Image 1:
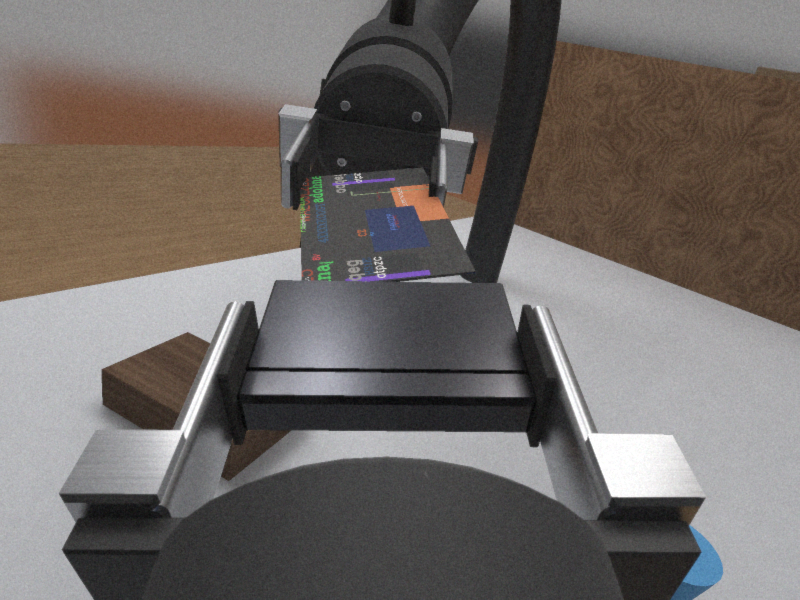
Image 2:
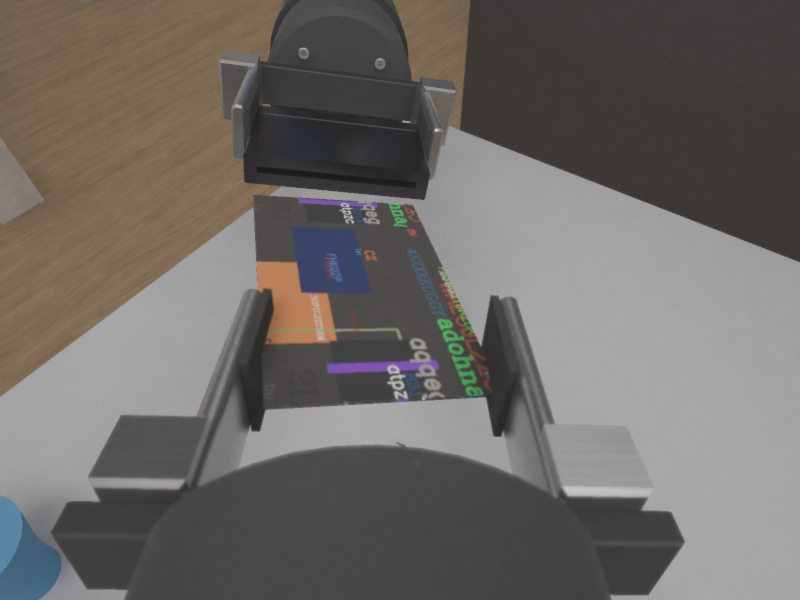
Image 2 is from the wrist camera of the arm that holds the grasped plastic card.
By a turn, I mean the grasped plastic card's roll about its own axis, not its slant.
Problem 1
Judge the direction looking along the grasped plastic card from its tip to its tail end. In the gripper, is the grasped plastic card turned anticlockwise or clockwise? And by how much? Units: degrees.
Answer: 9 deg anticlockwise
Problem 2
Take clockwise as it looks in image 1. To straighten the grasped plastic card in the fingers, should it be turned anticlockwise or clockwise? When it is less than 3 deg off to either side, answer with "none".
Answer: Clockwise
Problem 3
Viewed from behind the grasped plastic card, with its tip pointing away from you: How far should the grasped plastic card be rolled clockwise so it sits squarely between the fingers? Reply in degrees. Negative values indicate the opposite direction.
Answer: -9
